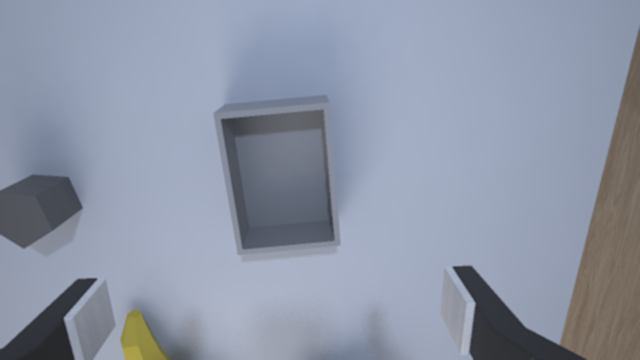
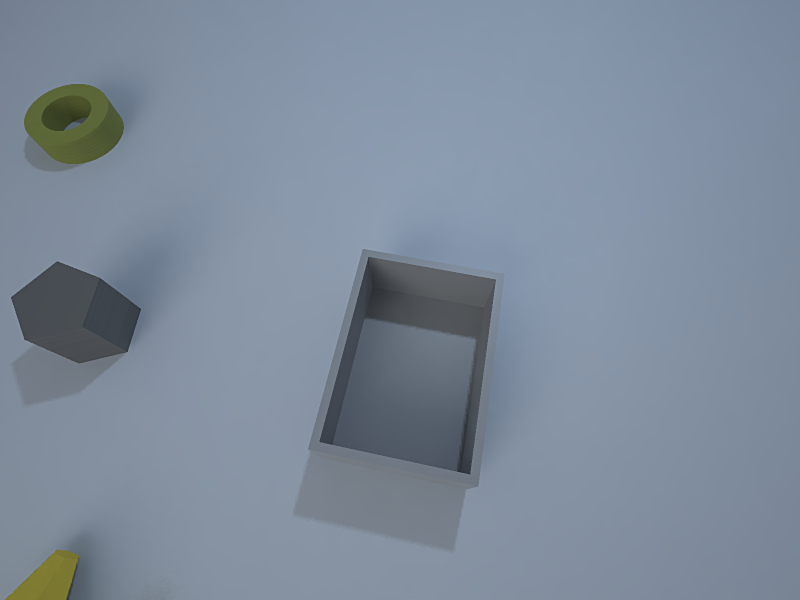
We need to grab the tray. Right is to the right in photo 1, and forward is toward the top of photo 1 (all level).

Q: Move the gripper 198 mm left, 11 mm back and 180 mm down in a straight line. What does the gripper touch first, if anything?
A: Nothing
